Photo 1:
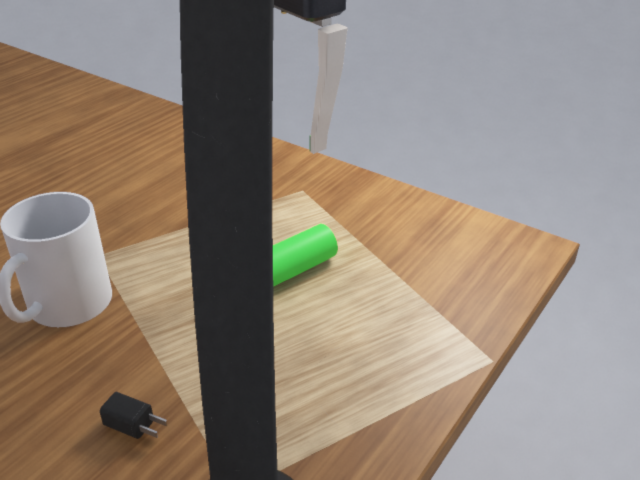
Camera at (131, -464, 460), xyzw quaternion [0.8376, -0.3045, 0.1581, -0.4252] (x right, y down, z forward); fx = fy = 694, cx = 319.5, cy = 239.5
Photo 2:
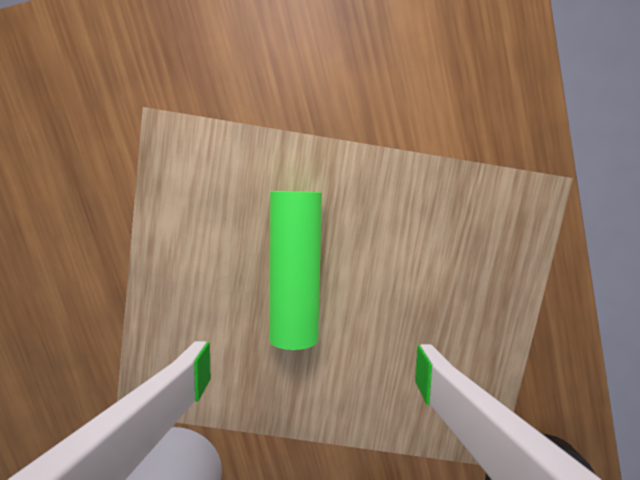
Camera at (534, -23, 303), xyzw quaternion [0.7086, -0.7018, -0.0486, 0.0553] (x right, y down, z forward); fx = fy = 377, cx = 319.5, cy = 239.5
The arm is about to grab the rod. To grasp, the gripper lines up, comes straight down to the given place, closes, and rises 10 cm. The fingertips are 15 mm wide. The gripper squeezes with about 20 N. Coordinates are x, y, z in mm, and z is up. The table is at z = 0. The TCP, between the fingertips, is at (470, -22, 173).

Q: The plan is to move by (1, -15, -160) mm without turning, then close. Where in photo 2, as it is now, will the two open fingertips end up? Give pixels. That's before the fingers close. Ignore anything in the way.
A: (286, 264) and (381, 266)

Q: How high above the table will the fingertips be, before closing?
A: 13 mm

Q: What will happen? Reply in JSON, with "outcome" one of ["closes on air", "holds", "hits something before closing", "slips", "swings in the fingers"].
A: {"outcome": "hits something before closing"}

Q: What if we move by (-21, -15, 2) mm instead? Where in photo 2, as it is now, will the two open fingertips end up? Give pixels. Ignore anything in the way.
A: (252, 417) and (455, 419)

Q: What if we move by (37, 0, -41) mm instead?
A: (233, 243) and (396, 246)
